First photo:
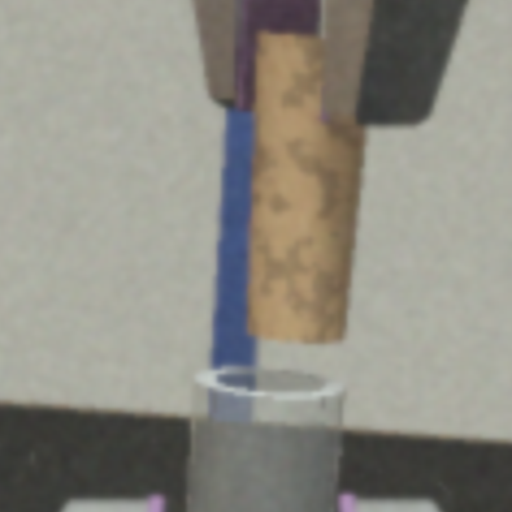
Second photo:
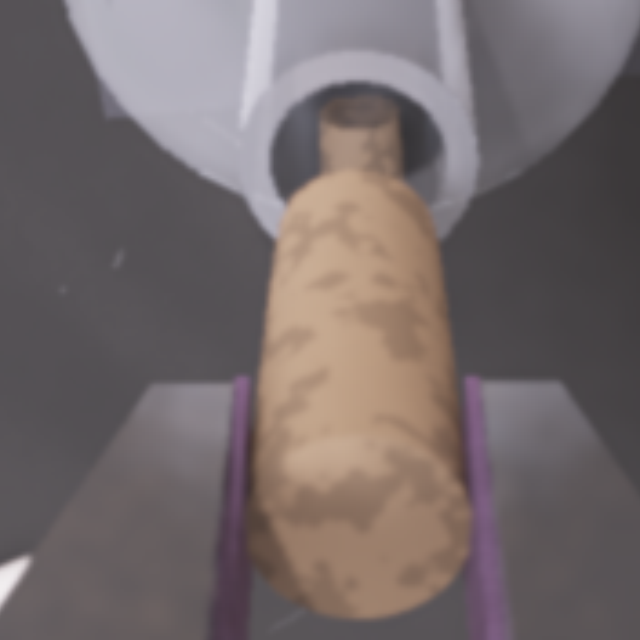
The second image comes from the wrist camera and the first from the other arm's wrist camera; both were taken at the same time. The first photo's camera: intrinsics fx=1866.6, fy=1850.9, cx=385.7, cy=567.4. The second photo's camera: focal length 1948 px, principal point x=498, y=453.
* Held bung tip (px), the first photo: x=295, y=335
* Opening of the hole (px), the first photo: x=269, y=382
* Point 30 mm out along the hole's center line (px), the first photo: x=285, y=160
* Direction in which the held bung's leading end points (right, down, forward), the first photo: [-0.08, 0.96, 0.27]
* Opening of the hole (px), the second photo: x=358, y=163
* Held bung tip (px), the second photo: x=357, y=242
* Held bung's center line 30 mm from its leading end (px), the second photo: x=358, y=447
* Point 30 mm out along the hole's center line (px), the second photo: x=358, y=350
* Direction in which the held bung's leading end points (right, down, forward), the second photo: [-0.06, -0.58, 0.81]
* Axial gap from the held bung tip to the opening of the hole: 6 mm
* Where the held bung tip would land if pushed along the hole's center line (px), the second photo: x=357, y=206
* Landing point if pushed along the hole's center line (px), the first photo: x=292, y=380

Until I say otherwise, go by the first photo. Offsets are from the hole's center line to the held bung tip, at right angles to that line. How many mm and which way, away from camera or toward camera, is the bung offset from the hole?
3 mm away from the camera.

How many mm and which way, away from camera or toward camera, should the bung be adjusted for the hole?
3 mm toward the camera.

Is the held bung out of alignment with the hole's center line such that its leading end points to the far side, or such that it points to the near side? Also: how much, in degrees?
0°

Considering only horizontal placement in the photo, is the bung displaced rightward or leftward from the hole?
It's displaced rightward.

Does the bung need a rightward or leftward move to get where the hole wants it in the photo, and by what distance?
Leftward, 3 mm
